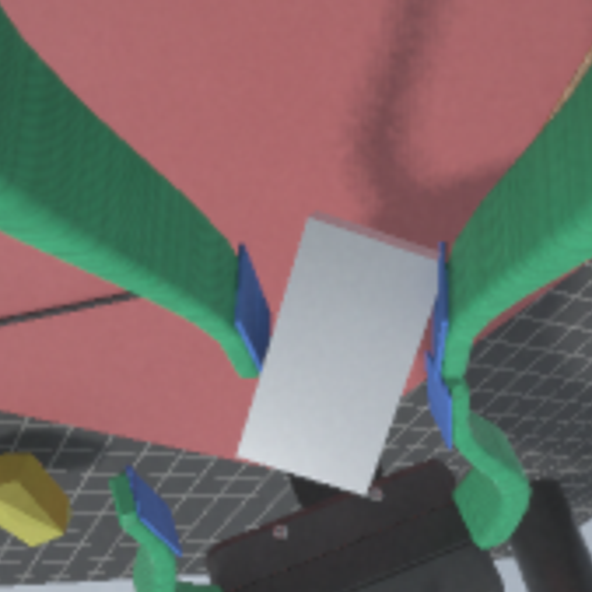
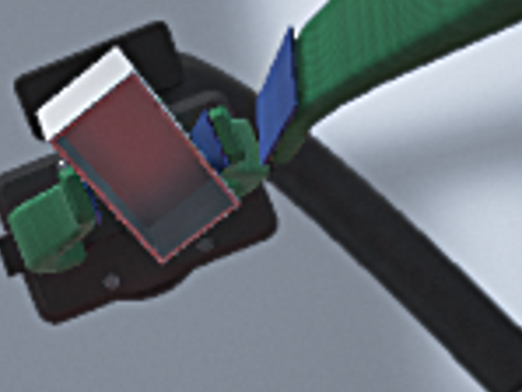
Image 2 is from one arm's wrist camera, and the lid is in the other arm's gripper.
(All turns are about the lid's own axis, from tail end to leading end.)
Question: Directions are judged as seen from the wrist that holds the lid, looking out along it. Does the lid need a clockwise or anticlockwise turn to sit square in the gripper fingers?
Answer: Anticlockwise
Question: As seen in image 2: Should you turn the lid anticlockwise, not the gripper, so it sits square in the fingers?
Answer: No
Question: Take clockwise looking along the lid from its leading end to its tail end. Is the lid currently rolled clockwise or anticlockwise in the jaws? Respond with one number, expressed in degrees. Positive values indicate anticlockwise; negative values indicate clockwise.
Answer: 19
